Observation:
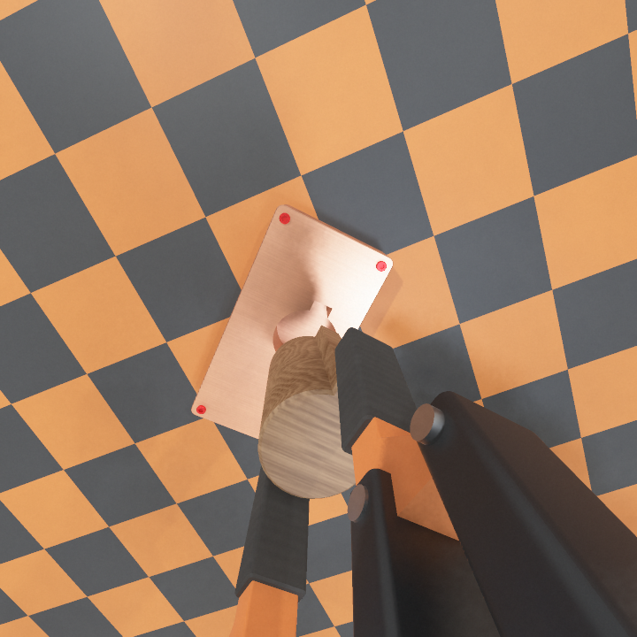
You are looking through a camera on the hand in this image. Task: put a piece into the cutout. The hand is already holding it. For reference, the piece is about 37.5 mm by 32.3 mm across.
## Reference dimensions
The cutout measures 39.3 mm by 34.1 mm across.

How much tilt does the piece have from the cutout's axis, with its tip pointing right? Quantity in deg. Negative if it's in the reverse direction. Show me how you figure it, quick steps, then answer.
Tip at x=306, y=371
50 mm back along its center line: x=316, y=430
If it were straight, that would be at x=302, y=450
The difference has a component of 12.2 px right
At about 3.39 px/mm, that's 12.2 / 3.39 = 3.6 mm
Its back end leans asin(3.6 / 50) = 4° that way, so its tip points left
Answer: -4

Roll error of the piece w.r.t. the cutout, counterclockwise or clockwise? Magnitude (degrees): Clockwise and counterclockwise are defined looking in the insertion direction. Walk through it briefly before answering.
Across its tip, its midline runs from x=275, y=356 to x=336, y=385
Matched to the cutout, that would run from x=274, y=358 to x=337, y=384
So it's rolled about 3° clockwise
Answer: Clockwise, 3°

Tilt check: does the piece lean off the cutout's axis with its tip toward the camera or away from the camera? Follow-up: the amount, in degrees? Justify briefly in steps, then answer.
If it were straight, the piece would be seen about 28° from end-on
It's seen about 20° from end-on
Its back end leans 28 - 20 = 8° toward the camera, so its tip points away from the camera
Answer: Away, 8°
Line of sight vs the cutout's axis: 23°
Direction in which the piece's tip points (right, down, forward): [-0.10, -0.18, 0.98]
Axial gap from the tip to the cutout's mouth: 33.7 mm
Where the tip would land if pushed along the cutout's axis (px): x=308, y=341
